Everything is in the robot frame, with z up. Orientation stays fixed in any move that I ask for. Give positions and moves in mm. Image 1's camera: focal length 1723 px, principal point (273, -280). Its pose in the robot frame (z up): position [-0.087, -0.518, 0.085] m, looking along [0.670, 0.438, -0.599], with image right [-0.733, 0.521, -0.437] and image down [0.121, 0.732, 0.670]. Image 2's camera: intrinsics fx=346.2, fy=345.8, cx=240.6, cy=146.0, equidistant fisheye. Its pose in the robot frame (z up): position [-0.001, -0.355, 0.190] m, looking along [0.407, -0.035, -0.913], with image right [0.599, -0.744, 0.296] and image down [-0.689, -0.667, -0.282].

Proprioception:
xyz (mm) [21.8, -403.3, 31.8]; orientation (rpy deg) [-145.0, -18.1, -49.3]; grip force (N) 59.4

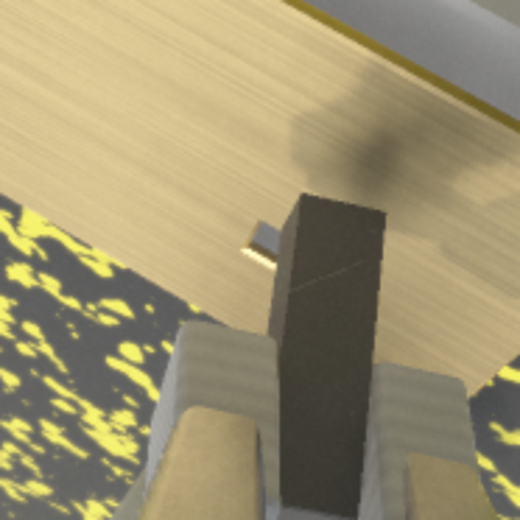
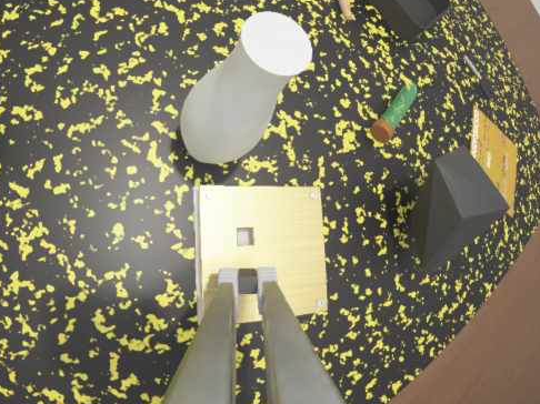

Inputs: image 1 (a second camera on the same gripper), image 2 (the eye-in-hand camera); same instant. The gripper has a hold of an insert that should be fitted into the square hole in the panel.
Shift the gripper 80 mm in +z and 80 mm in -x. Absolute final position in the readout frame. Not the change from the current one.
[-58.2, -403.3, 111.8]
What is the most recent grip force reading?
59.4 N
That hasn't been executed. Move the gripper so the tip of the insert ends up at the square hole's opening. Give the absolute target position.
[38.1, -390.2, 28.8]
